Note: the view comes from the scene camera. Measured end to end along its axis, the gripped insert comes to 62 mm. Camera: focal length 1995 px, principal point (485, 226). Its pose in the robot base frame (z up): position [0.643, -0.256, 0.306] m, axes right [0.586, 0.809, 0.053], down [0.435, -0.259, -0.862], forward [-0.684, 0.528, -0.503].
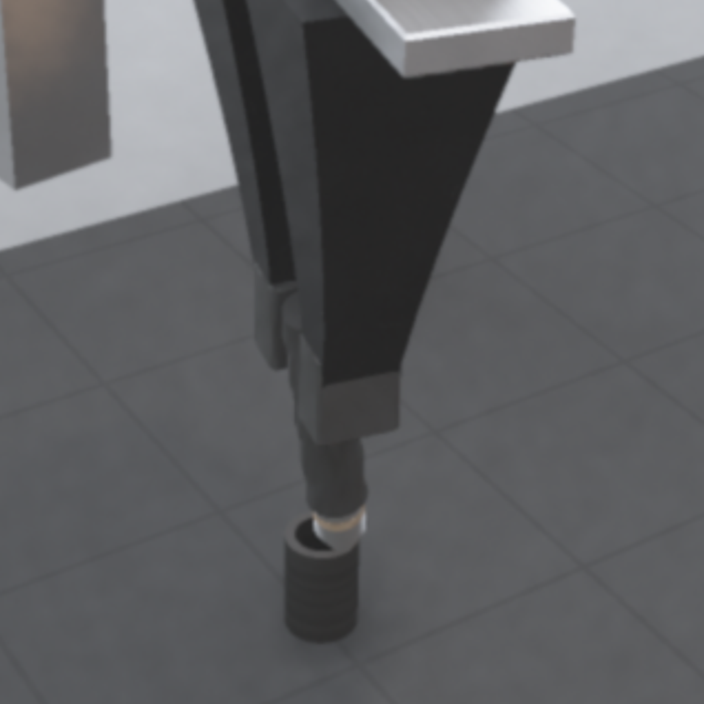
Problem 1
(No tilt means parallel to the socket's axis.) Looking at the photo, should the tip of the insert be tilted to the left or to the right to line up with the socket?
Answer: To the left.
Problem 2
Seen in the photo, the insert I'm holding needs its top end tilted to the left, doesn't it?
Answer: No
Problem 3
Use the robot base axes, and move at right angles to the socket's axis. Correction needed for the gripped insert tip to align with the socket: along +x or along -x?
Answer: -x
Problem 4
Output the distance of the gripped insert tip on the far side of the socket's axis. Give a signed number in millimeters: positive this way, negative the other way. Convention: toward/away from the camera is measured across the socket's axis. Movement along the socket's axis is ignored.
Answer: -9
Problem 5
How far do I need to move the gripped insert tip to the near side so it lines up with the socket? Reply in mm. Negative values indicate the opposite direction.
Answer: -9
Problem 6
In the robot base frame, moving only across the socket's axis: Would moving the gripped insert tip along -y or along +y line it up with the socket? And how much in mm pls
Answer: +y, 2 mm
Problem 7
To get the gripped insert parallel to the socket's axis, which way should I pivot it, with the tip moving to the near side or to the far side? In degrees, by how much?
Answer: near side, 12 degrees
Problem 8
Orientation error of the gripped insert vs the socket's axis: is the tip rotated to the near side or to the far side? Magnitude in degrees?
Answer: far side, 12 degrees
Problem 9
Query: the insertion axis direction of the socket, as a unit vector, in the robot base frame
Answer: [0.00, 0.00, -1.00]
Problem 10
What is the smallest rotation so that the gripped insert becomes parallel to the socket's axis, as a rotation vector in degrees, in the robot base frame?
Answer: [-11, -7, 0]
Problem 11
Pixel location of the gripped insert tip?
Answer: (342, 541)
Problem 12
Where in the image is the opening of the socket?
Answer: (322, 533)
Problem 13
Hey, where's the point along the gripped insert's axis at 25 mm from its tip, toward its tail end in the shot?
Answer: (331, 454)
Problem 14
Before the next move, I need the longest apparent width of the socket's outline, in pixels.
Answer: 56 px
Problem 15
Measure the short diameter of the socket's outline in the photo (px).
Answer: 35 px
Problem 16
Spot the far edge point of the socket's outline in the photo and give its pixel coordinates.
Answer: (322, 515)
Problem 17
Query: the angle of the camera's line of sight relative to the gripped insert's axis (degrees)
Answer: 39 degrees
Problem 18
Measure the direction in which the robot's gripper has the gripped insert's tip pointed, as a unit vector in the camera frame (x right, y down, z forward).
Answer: [0.03, 0.73, 0.68]
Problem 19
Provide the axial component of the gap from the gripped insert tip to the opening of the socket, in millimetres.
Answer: 6 mm
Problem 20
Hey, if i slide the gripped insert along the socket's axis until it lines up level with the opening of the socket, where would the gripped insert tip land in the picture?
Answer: (342, 565)
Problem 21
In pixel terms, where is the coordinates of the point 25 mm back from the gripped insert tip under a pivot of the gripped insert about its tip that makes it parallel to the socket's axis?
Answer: (345, 434)
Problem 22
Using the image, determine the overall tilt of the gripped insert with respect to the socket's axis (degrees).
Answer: 13 degrees
